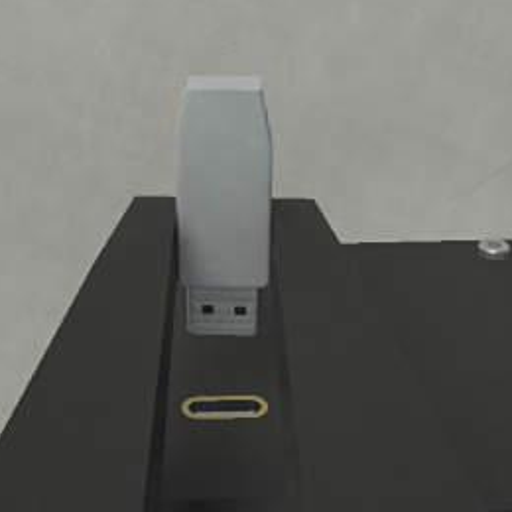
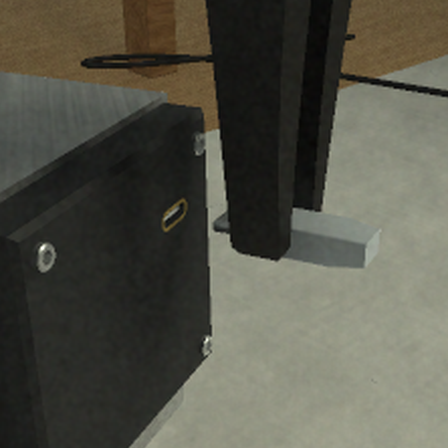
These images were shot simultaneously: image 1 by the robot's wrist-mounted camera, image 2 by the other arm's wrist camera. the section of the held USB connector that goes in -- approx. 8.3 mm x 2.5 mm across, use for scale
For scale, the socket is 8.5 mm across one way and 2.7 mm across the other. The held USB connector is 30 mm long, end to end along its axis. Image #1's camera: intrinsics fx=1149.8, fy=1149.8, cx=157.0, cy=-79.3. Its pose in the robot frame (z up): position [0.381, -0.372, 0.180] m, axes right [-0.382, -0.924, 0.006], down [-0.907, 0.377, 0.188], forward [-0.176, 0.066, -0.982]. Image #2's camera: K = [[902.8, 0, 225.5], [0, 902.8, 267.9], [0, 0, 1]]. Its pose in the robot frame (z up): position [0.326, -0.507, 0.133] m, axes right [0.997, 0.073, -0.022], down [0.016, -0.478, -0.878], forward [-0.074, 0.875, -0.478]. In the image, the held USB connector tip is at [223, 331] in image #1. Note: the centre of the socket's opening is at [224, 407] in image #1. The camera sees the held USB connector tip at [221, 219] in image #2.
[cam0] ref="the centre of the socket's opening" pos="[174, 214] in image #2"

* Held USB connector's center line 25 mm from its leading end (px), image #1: [223, 122]
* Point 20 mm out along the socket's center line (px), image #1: [222, 247]
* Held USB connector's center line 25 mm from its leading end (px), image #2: [347, 243]
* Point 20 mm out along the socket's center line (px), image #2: [269, 232]
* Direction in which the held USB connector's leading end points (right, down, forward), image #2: [-0.90, -0.19, 0.40]
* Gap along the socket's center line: 10.2 mm
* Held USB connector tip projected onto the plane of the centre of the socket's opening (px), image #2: [174, 210]
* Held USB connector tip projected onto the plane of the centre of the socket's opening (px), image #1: [224, 411]
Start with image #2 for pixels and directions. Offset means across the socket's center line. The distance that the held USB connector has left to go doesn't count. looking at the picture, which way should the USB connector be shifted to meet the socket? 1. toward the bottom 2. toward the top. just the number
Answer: 1
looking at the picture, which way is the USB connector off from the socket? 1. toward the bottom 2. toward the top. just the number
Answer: 2
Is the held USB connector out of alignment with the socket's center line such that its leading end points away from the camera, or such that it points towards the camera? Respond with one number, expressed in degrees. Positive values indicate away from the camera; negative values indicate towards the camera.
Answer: 1
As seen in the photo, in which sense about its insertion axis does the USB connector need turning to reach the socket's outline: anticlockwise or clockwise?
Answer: anticlockwise
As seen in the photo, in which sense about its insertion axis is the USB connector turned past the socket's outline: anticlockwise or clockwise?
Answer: clockwise
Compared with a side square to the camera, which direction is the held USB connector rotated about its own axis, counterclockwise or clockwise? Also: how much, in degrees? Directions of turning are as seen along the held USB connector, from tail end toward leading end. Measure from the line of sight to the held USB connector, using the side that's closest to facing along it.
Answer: Counterclockwise, 24°
